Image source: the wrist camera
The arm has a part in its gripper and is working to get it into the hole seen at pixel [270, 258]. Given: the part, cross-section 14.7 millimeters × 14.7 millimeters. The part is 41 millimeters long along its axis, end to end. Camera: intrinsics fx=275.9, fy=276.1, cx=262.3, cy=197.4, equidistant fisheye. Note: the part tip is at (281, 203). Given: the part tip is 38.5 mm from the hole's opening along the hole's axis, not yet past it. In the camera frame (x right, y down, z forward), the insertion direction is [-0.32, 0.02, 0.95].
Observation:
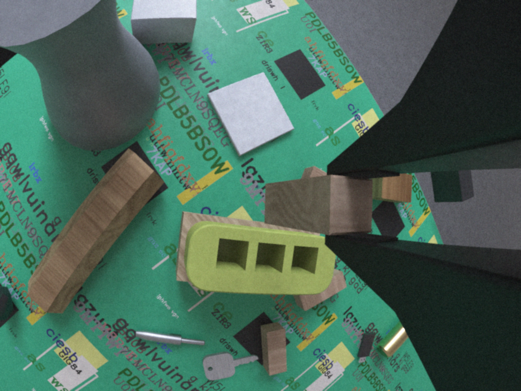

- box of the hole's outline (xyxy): [254, 242, 285, 273]
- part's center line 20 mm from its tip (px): (310, 204)
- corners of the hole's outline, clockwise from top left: (258, 242), (285, 244), (281, 273), (254, 271)
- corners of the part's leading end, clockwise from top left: (266, 185), (297, 187), (296, 221), (265, 221)
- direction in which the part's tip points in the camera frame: [-0.39, 0.01, 0.92]
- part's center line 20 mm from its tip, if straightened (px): (306, 203)
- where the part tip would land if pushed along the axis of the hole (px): (252, 204)
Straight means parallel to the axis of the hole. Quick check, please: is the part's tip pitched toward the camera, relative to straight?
Yes
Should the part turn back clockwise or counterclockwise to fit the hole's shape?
clockwise
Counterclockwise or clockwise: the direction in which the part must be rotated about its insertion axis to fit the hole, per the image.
clockwise
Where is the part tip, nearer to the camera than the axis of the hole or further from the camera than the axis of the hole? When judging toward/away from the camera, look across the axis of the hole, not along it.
nearer
